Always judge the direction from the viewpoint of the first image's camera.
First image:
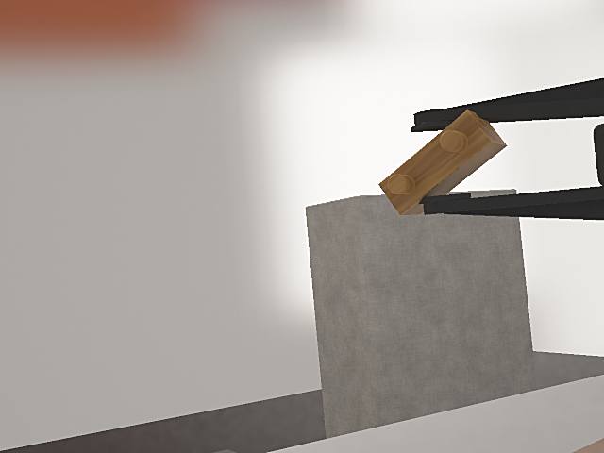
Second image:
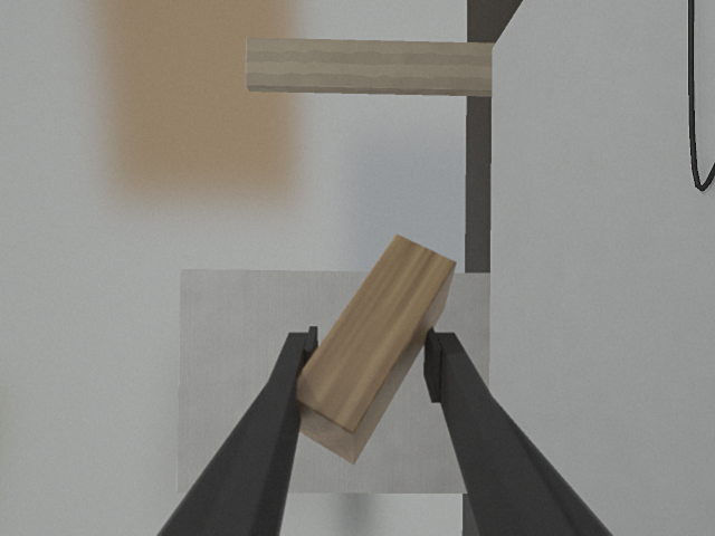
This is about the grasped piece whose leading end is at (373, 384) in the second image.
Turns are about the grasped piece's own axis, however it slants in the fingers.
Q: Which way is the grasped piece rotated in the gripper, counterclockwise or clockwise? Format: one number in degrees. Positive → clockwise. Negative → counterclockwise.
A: -31
